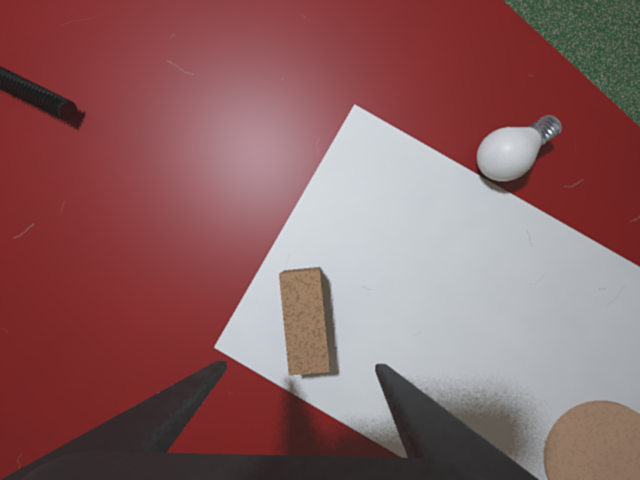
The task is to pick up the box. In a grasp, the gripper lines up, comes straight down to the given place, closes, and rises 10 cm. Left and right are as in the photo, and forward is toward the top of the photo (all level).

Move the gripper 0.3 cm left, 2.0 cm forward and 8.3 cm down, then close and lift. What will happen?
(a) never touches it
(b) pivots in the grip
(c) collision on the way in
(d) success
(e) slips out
d

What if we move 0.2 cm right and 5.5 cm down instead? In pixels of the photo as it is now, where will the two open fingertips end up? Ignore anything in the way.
[256, 333] and [365, 335]

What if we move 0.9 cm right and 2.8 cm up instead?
[228, 394] and [410, 397]

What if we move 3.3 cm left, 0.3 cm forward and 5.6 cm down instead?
[202, 328] and [310, 330]

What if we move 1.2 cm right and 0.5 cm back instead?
[251, 377] and [399, 379]
